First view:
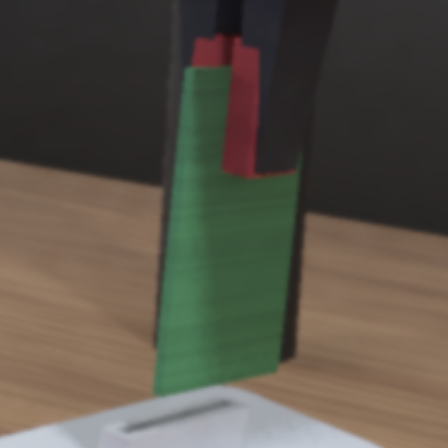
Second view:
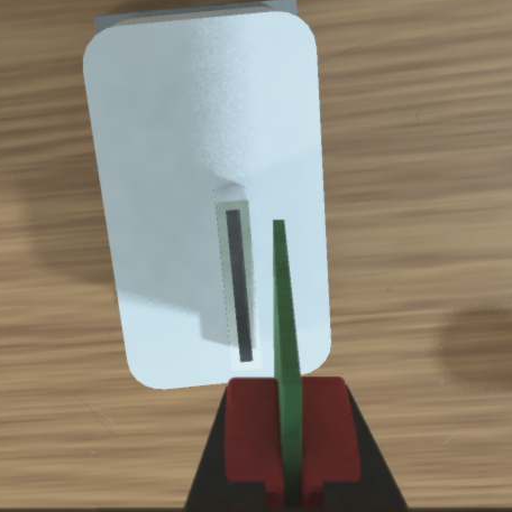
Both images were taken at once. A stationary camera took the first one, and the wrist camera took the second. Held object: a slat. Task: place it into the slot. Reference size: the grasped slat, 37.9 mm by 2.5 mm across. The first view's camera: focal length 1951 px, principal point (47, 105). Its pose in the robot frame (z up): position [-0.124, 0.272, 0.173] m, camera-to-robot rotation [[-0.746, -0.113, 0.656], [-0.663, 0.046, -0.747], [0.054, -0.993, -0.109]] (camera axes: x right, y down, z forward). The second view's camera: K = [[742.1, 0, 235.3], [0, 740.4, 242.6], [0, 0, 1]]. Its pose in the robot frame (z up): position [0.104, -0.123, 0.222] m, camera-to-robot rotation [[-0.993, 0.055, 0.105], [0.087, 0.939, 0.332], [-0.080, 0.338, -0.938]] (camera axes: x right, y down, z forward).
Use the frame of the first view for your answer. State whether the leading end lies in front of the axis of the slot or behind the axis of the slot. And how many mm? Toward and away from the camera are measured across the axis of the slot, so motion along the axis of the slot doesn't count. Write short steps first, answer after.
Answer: The first view: leading end at (216, 383), slot at (177, 416)
The second view: leading end at (278, 301), slot at (239, 288)
Let g be the gap along the axis, d the offset away from the first view's camera, and s the offset to the right in the first view
s ≈ 6.9 mm
In the first view it looks 8.2 mm out along the axis: 0.94 g + 0.34 d = 8.2
In the second view it looks 4.0 mm out along the axis: 0.39 g - 0.79 d - 0.48 s = 4.0
Solving: g = 10.2 mm, d = -4.2 mm
=> 4.2 mm in front
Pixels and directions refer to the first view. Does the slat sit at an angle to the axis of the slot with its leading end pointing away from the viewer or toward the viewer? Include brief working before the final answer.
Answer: If it were straight, the slat would be seen about 72° from end-on
It's seen about 74° from end-on
Its tail end leans 74 - 72 = 2° away from the viewer, so its leading end points toward the viewer
=> Toward
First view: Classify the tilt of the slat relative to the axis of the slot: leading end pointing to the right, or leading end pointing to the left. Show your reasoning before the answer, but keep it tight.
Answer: Leading end at (216, 383)
30 mm back along its center line: (231, 245)
If it were straight, that would be at (241, 247)
The difference has a component of 10.2 px to the left
At about 4.83 px/mm, that's 10.2 / 4.83 = 2.1 mm
Its tail end leans asin(2.1 / 30) = 4° that way, so its leading end points to the right
=> Right
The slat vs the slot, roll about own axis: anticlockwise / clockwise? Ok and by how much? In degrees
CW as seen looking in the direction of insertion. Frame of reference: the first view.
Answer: 4° clockwise
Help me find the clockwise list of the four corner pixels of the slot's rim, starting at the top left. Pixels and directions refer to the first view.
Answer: (114, 428), (225, 399), (236, 404), (126, 434)
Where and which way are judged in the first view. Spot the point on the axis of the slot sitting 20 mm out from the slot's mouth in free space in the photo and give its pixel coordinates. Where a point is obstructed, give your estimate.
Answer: (193, 327)
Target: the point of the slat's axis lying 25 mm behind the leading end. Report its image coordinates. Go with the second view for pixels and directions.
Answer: (282, 355)
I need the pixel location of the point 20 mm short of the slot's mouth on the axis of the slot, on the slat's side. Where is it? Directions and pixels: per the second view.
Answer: (245, 325)
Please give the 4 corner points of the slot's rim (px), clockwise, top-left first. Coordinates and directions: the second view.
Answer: (225, 210), (239, 209), (253, 361), (240, 362)
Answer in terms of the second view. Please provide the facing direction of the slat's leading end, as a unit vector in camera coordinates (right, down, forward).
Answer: [0.03, -0.34, 0.94]
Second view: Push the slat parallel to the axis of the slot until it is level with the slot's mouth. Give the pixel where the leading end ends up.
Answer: (274, 283)
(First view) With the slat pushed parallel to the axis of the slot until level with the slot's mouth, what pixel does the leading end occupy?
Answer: (208, 429)
